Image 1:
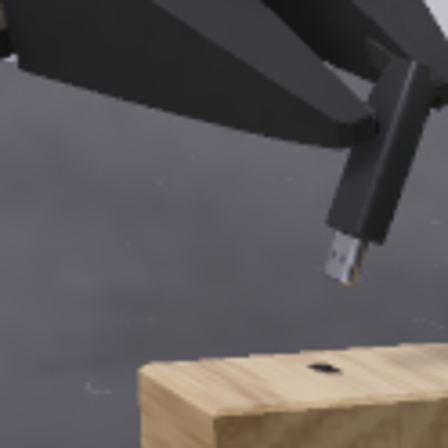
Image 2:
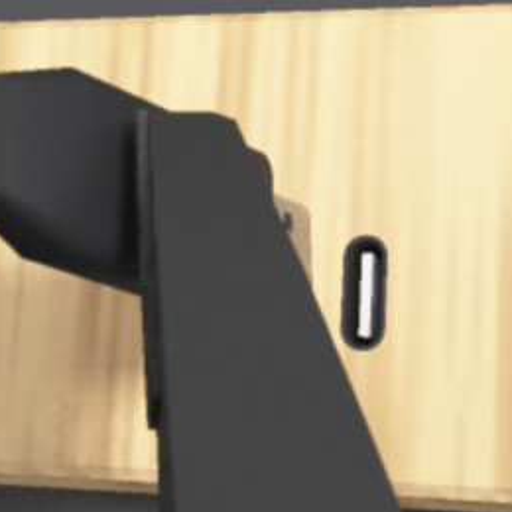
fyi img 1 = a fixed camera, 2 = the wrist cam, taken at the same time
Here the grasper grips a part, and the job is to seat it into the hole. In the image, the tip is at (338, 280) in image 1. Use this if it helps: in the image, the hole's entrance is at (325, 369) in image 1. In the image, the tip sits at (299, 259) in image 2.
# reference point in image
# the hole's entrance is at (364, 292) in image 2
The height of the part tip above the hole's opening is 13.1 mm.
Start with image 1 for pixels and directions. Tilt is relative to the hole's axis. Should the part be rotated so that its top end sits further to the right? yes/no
no

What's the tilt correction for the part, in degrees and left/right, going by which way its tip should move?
20° right

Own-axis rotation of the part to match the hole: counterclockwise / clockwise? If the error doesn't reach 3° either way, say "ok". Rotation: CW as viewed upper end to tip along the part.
Clockwise

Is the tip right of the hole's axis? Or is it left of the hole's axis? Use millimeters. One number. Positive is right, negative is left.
2.1

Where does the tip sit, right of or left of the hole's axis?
Right

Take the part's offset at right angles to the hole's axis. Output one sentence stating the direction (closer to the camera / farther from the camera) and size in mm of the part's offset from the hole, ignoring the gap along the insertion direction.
The part is 0.8 mm farther from the camera.

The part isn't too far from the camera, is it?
Yes, it is.

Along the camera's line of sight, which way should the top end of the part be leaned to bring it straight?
Toward the camera

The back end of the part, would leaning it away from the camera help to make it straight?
No
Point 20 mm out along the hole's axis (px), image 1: (322, 235)
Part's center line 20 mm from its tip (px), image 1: (382, 152)
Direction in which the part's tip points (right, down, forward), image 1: [-0.33, 0.94, 0.01]
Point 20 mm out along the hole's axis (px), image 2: (310, 236)
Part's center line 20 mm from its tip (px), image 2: (130, 193)
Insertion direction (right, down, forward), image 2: [0.34, 0.28, 0.90]
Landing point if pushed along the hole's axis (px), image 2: (335, 293)
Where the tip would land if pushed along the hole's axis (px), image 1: (339, 367)

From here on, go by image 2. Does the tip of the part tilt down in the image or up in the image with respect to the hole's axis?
Down

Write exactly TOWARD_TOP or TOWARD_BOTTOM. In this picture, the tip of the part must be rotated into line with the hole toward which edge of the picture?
TOWARD_TOP
